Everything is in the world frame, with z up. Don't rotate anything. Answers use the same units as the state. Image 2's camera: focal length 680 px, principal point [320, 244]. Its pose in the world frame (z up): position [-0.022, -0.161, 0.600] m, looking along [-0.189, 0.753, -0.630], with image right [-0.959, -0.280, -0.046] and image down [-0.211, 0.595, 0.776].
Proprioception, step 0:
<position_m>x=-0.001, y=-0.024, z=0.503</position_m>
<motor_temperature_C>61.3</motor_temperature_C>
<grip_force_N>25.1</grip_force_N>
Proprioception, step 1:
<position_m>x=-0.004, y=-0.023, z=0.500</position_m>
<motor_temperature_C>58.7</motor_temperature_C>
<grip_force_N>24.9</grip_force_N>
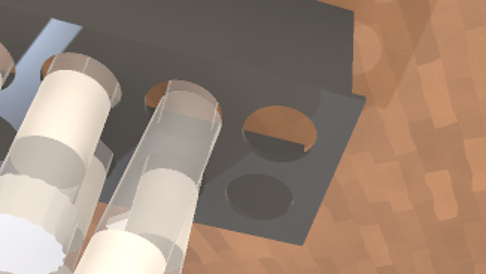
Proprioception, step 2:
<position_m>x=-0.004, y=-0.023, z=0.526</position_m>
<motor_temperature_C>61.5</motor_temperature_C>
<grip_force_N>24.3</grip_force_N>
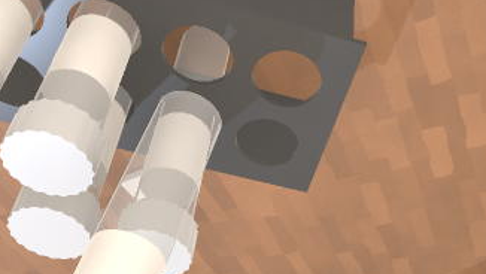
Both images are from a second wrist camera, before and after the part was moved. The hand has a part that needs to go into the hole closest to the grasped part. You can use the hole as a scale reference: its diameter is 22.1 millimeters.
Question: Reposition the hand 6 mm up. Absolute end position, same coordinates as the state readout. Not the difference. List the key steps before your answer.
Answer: Now at x=-0.004, y=-0.023, z=0.526
Move by x=0.000, y=0.000, z=0.006
x: -0.004 + 0.000 = -0.004
y: -0.023 + 0.000 = -0.023
z: 0.526 + 0.006 = 0.532
=> x=-0.004, y=-0.023, z=0.532
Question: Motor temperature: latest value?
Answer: 61.5 C
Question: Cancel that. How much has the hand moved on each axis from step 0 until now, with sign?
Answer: x=-0.003, y=0.001, z=0.023
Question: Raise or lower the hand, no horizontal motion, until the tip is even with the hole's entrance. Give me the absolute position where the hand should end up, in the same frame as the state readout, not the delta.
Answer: x=-0.004, y=-0.023, z=0.499
